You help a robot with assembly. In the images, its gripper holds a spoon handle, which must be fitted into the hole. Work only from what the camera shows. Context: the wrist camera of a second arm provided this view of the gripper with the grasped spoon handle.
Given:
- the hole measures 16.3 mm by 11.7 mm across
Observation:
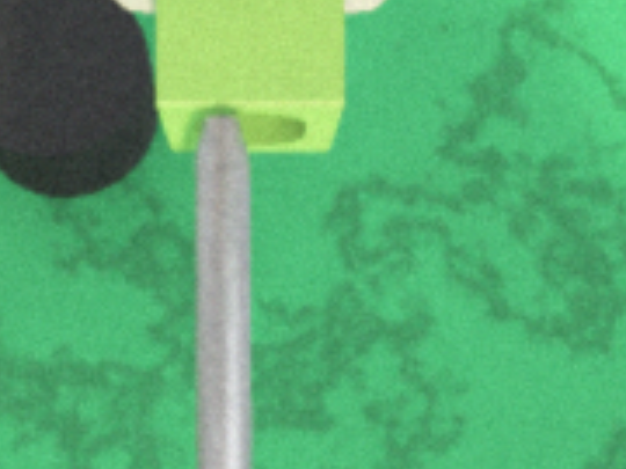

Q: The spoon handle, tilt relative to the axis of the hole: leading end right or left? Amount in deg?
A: 0.5 degrees left
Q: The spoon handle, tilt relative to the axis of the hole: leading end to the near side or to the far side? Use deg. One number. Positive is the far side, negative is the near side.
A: -6.7
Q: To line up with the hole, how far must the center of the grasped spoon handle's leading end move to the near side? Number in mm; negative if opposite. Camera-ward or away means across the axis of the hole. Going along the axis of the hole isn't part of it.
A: -9.3
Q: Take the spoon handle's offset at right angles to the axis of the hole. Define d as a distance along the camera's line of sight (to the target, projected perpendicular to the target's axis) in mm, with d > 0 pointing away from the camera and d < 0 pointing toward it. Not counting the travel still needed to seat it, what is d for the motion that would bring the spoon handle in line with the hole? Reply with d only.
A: 9.3
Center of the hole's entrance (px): (250, 130)
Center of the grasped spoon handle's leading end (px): (220, 119)
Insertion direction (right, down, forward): [0.00, -0.99, 0.13]
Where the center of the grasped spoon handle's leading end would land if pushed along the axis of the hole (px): (220, 110)
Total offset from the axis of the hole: 9.8 mm
